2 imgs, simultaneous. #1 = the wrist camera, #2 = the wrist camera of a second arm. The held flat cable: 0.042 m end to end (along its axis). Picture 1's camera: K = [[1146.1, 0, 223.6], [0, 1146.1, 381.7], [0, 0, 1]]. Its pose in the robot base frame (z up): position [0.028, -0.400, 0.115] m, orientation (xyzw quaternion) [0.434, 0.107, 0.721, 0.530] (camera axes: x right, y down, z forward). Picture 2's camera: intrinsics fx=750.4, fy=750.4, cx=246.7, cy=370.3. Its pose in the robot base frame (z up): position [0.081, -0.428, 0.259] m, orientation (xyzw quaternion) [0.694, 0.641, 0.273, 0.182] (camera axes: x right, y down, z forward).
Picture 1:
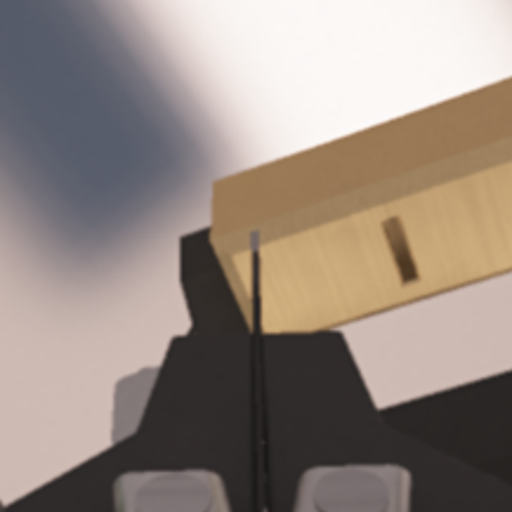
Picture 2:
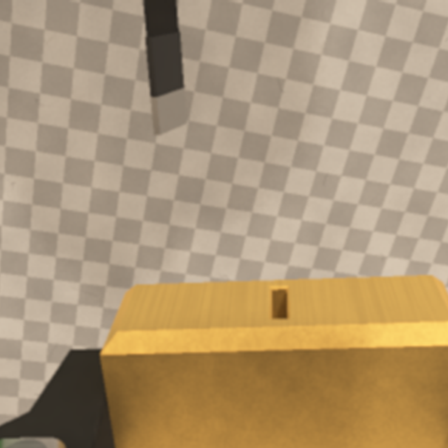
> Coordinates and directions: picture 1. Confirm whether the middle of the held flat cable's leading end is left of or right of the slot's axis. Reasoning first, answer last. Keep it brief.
Tip at [255, 266], slot at [400, 251]
Gap along the axis ≈ 16.3 mm
Pushed straight in, it lands at [253, 186]
Its miss has a component of 136.6 px left
Scale that way ≈ 9.59 px/mm
Offset = 136.6 / 9.59 = 14.2 mm
So: Left
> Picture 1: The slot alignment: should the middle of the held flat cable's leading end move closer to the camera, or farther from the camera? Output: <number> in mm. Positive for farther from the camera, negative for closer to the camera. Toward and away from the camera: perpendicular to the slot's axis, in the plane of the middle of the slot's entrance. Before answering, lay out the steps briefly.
Picture 1: tip at [255, 266], slot at [400, 251]
Picture 2: tip at [171, 129], slot at [279, 301]
Let g be the gap along the axis, d the offset away from picture 1's camera, and s the offset to the right in picture 1
s ≈ -14.2 mm
In picture 1 it looks -2.0 mm out along the axis: 0.5 g + 0.86 d + 0.1 s = -2.0
In picture 2 it looks 20.2 mm out along the axis: 0.91 g - 0.41 d - 0.08 s = 20.2
Solving: g = 16.4 mm, d = -10.2 mm
So: 10.2
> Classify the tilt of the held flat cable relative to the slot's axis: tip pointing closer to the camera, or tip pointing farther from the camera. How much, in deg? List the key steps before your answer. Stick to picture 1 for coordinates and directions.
Tip at [255, 266]
30 mm back along its center line: [260, 467]
If it were straight, that would be at [262, 480]
The difference has a component of 12.6 px closer to the camera
At about 11.03 px/mm, that's 12.6 / 11.03 = 1.1 mm
Its rear end leans asin(1.1 / 30) = 2° that way, so its tip points farther from the camera
So: Farther, 2°
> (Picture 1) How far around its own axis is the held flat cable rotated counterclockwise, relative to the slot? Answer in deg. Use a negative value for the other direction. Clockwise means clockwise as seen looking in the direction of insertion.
-19
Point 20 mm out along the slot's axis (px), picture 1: [426, 357]
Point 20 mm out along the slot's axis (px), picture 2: [274, 114]
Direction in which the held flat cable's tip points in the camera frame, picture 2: [0.04, 0.88, 0.47]
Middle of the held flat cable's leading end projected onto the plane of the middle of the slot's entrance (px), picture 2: [183, 261]
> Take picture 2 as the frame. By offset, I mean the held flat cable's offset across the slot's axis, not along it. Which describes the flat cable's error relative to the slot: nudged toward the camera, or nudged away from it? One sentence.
It's nudged away from the camera.
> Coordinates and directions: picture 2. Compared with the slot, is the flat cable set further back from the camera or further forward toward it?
Further back
